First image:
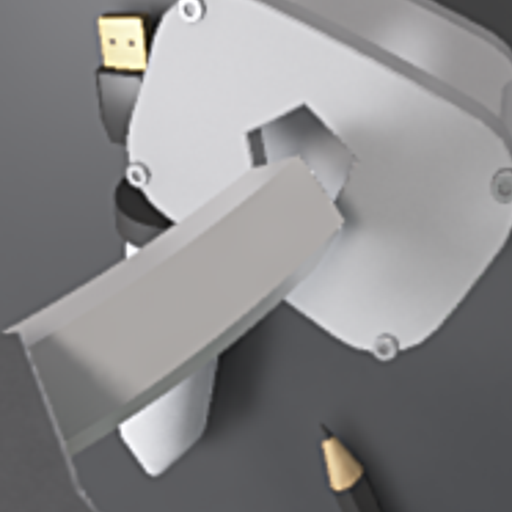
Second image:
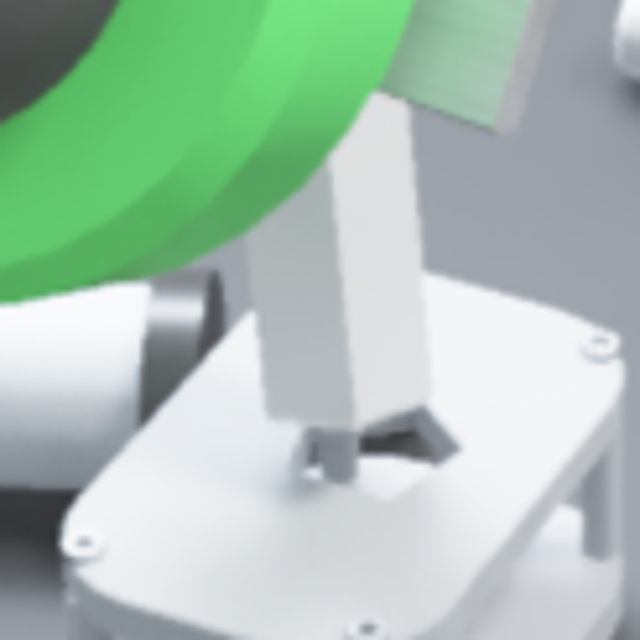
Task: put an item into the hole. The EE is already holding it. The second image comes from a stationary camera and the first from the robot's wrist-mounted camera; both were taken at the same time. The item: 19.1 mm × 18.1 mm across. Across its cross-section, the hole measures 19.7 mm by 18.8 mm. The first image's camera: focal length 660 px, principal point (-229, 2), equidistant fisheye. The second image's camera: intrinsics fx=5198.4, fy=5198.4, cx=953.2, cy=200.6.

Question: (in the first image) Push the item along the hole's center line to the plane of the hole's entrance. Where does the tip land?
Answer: (313, 182)

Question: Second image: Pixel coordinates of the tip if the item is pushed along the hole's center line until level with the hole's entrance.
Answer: (349, 456)

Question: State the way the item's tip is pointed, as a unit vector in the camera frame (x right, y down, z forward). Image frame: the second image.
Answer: [0.06, 0.95, 0.31]

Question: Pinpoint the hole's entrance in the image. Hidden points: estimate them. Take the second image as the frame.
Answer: (373, 441)

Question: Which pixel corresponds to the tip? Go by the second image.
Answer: (347, 405)

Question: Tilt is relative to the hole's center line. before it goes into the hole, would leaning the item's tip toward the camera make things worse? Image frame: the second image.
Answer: yes

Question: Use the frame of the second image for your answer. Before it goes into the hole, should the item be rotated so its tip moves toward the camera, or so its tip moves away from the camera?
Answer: It should be rotated so its tip moves away from the camera.

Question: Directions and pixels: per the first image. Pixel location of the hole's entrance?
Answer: (297, 165)

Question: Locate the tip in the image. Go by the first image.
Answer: (298, 206)

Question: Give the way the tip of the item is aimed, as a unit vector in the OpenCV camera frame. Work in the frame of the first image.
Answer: [0.92, -0.36, 0.13]

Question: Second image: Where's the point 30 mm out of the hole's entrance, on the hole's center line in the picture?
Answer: (366, 225)

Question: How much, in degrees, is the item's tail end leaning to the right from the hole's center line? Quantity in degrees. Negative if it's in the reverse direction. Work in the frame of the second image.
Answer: -3

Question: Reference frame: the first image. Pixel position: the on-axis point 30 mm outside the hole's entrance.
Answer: (214, 277)

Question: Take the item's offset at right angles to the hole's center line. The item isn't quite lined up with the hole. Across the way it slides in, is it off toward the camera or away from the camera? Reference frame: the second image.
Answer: toward

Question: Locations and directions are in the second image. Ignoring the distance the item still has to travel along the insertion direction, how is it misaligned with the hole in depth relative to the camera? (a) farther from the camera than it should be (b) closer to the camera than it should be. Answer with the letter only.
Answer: b

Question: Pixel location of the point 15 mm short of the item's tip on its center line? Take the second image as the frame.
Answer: (334, 280)

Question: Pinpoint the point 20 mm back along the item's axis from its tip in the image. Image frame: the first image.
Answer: (208, 281)
